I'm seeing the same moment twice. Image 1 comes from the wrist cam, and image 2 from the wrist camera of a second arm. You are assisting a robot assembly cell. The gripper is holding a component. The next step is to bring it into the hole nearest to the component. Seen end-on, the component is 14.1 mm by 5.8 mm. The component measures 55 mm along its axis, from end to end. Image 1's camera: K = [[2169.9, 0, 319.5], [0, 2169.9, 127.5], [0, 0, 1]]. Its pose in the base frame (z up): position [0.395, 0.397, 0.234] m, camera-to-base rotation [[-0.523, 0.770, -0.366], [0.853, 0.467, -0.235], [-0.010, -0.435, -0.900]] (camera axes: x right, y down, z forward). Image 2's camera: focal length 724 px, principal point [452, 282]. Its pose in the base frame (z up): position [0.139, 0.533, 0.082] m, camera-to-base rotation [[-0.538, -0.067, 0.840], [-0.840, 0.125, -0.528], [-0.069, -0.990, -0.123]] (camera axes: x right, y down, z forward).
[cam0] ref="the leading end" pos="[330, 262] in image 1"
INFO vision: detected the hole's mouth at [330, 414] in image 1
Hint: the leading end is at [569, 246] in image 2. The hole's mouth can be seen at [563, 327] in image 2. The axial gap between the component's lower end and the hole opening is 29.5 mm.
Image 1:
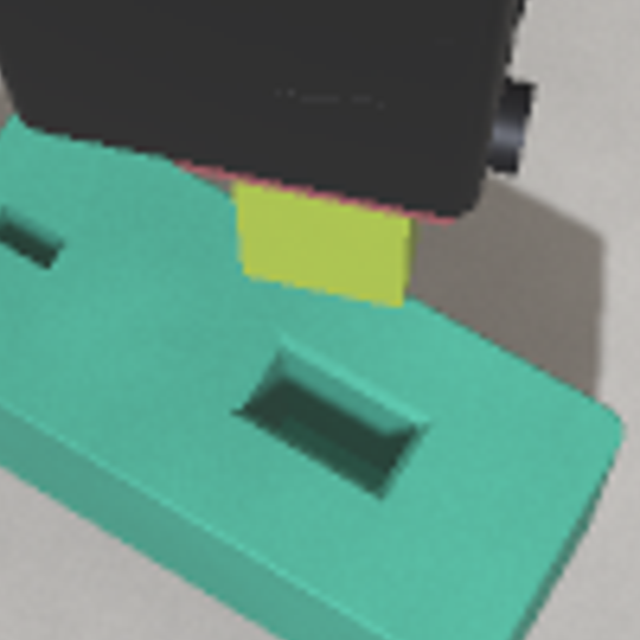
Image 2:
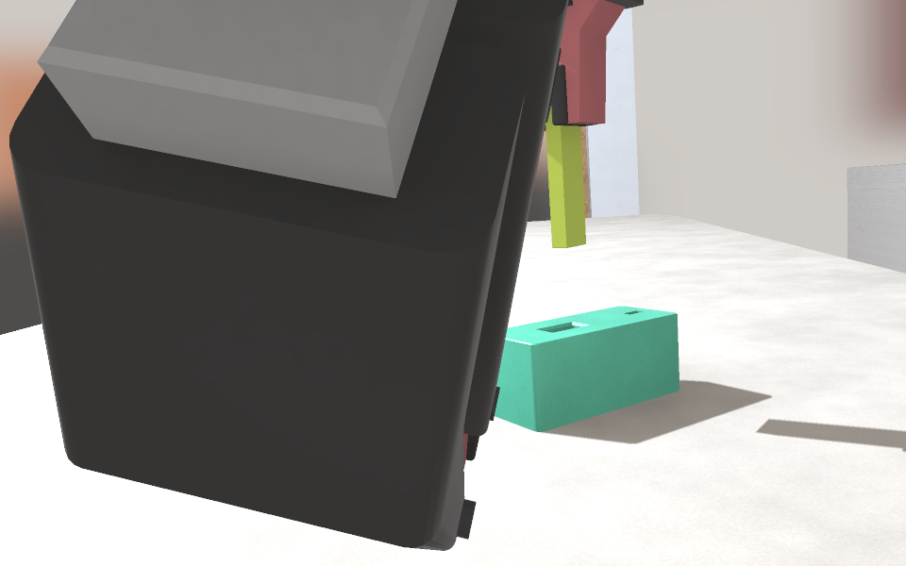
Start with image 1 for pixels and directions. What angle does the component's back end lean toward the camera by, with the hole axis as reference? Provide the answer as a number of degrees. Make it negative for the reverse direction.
0

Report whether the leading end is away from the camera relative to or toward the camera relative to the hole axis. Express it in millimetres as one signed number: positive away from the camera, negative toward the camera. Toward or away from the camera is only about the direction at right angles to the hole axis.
4.0

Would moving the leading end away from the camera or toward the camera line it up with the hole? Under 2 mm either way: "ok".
toward

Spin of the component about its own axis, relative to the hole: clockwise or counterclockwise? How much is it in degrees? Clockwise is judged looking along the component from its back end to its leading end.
counterclockwise, 19°

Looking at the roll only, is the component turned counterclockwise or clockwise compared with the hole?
counterclockwise
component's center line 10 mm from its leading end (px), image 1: [329, 216]
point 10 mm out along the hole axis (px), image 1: [329, 380]
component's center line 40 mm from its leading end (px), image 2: [563, 132]
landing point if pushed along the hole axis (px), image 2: [573, 327]
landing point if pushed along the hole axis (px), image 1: [332, 375]
